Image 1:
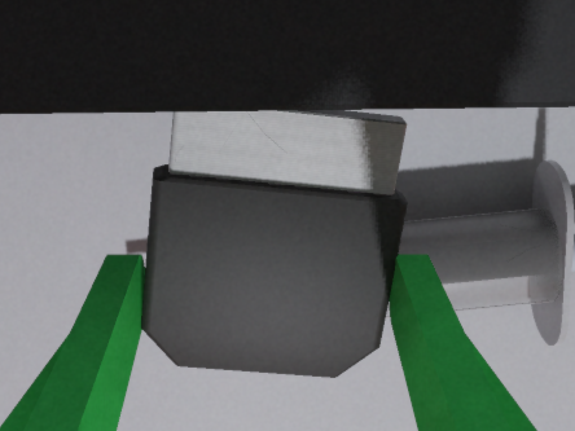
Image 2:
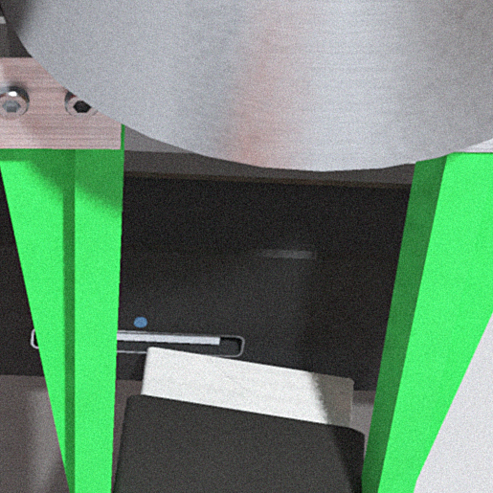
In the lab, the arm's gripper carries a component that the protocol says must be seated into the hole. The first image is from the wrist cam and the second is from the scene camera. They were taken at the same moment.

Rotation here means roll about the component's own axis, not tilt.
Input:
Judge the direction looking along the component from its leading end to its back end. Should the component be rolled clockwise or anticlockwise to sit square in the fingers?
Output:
Clockwise

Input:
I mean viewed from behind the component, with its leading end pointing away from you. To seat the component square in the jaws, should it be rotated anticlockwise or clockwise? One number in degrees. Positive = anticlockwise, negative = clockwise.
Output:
+5
